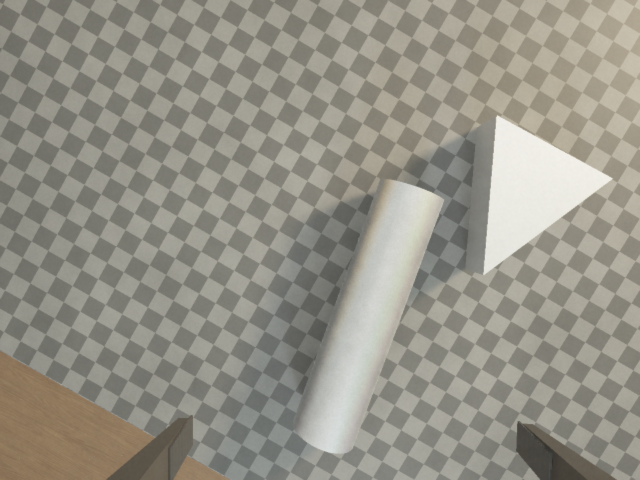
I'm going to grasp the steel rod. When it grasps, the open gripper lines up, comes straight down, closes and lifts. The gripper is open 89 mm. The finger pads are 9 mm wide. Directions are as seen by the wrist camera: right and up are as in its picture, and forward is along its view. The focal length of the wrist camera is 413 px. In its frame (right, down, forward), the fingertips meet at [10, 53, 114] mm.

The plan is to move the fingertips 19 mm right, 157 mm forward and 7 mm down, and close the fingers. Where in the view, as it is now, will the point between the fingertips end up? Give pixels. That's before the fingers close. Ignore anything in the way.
[363, 332]

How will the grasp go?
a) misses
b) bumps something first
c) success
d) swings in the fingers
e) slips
d
